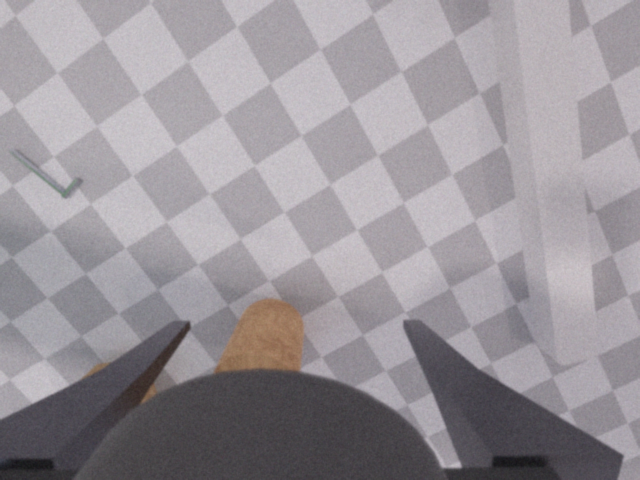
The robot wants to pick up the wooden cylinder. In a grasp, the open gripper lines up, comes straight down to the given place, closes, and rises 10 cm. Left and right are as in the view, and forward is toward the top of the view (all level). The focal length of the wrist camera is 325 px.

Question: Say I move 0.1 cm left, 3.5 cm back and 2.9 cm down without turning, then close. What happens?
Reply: It's held firmly, and lifts cleanly.
